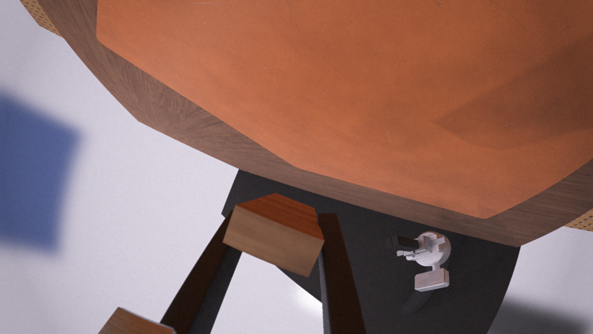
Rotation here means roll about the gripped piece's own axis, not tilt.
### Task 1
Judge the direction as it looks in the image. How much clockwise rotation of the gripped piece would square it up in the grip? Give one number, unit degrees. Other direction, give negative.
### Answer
-20

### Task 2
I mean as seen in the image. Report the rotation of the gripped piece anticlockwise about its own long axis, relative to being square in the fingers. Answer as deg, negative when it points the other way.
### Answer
-20

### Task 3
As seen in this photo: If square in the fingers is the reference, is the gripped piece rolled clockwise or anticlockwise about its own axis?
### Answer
Clockwise

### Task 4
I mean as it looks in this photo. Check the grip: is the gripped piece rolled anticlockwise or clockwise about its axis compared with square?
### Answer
Clockwise
